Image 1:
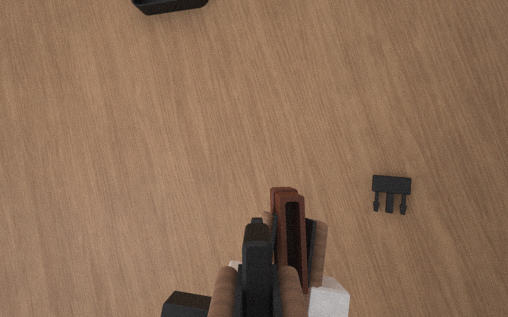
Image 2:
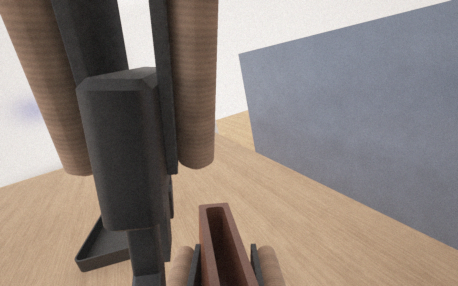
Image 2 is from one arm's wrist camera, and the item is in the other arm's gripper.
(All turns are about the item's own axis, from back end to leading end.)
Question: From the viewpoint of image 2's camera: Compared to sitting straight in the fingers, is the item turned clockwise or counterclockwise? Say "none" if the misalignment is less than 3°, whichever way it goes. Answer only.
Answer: none
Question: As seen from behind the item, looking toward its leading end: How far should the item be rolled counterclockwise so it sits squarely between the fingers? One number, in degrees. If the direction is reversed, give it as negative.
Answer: 0
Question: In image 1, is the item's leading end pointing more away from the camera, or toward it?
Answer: away
